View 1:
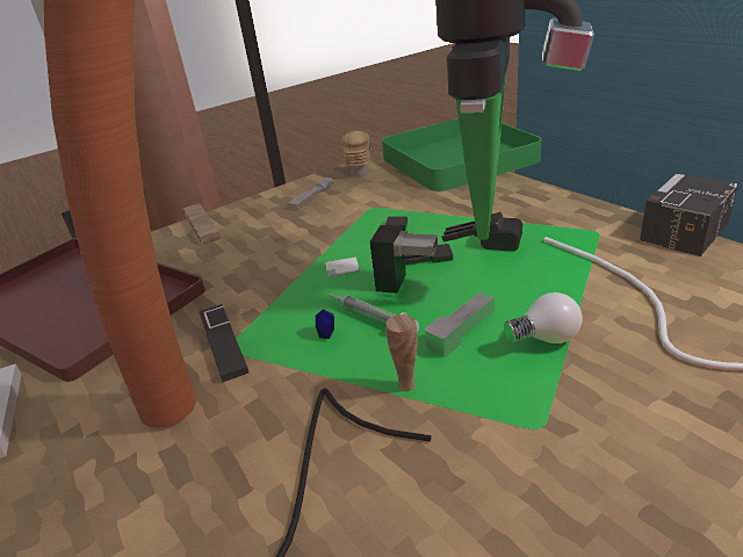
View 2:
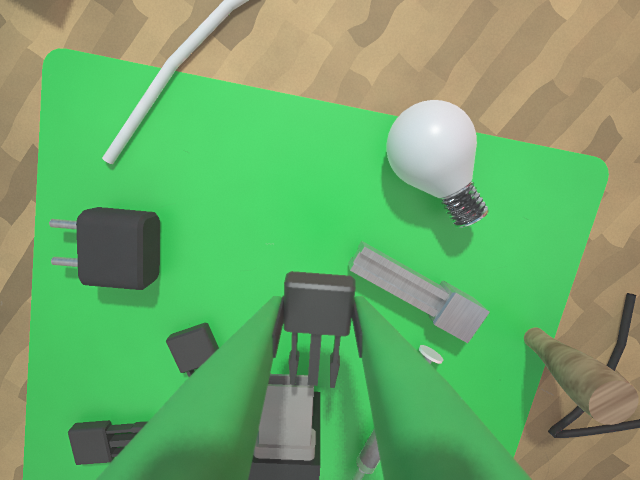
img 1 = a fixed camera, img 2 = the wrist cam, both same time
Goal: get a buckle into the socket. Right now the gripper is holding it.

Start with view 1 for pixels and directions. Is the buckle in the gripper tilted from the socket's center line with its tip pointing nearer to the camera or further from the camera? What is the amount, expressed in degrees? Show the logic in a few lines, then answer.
If it were straight, the buckle would be seen about 79° from end-on
It's seen about 70° from end-on
Its back end leans 79 - 70 = 9° nearer to the camera, so its tip points further from the camera
Answer: Further, 9 deg

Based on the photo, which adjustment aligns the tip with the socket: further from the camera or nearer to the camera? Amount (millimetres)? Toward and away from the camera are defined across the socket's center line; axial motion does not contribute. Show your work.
View 1: tip at (444, 234), socket at (435, 245)
View 2: tip at (312, 380), socket at (287, 380)
Let g be the gap along the axis, d the offset away from view 1's camera, and s the offset downward in view 1
s ≈ -9.4 mm
In view 1 it looks 7.2 mm out along the axis: 0.98 g + 0.21 d = 7.2
In view 2 it looks 9.8 mm across the axis (right is positive): -0.84 d + 0.54 s = 9.8
Solving: g = 11.1 mm, d = -17.7 mm
Answer: Further, 17.7 mm

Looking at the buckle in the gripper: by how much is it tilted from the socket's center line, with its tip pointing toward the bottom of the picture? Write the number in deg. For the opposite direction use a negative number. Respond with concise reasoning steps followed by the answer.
Tip at (444, 234)
30 mm back along its center line: (478, 226)
If it were straight, that would be at (480, 236)
The difference has a component of 9.9 px toward the top of the picture
At about 1.23 px/mm, that's 9.9 / 1.23 = 8.0 mm
Its back end leans asin(8.0 / 30) = 15° that way, so its tip points toward the bottom of the picture
Answer: 15

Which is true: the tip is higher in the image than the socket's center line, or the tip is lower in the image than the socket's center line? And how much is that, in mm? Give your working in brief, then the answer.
Tip at (444, 234), socket at (435, 245)
Gap along the axis ≈ 11.2 mm
Pushed straight in, it lands at (431, 234)
Its miss has a component of 10.9 px toward the top of the picture
Scale that way ≈ 1.17 px/mm
Offset = 10.9 / 1.17 = 9.3 mm
Answer: Higher, 9.3 mm
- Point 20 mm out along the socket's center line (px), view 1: (458, 246)
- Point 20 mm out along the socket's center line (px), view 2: (289, 338)
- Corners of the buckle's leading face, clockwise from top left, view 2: (291, 373), (335, 376), (334, 388), (290, 384)
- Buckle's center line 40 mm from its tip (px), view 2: (318, 299)
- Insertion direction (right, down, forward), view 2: [-0.05, 0.98, 0.19]
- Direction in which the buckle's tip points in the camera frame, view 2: [-0.06, 0.87, 0.49]
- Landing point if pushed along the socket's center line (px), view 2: (311, 406)
